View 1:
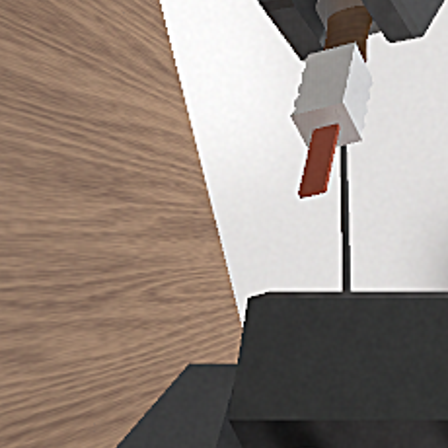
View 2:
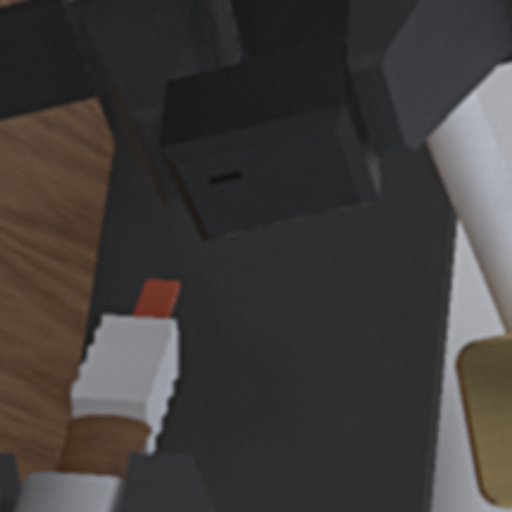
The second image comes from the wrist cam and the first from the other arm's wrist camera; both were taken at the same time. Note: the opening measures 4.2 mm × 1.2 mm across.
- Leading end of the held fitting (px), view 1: (311, 193)
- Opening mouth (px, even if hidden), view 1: (326, 327)
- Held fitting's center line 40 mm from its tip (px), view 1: (349, 24)
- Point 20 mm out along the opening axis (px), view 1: (343, 184)
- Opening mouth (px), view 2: (224, 179)
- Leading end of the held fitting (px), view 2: (163, 283)
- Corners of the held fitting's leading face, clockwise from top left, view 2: (147, 279), (179, 281), (179, 287), (147, 285)
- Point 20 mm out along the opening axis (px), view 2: (216, 291)
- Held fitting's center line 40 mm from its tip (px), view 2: (84, 495)
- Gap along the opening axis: 21.5 mm
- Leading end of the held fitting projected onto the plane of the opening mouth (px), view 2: (176, 161)
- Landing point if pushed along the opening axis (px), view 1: (291, 344)
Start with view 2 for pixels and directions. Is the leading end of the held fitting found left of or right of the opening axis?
Left
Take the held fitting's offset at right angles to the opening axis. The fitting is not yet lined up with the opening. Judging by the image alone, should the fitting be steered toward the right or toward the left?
Toward the right
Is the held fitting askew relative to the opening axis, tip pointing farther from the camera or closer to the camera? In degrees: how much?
Farther, 15 degrees
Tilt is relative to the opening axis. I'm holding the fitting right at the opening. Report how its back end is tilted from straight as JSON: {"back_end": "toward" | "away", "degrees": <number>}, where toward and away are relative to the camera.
{"back_end": "toward", "degrees": 15}
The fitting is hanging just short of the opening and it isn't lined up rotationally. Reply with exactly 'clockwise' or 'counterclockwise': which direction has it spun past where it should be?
clockwise
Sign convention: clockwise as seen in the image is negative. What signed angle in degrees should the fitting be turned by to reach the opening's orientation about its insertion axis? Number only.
17
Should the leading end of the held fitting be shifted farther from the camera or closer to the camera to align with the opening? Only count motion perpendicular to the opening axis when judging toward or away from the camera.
Farther
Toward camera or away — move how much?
2.1 mm away from the camera.
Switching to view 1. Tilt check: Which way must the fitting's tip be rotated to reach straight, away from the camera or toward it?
The tip must be rotated 16° away from the camera.
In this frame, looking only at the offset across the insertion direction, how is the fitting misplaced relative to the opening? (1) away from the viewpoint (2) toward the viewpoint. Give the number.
1
